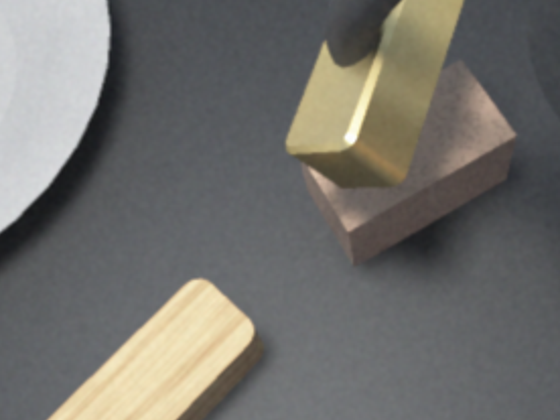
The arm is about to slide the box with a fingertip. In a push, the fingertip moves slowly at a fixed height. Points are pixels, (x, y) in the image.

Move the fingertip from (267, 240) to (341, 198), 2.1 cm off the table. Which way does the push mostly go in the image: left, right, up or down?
right

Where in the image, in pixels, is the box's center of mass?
(407, 164)

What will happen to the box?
It slides along with almost no turn.
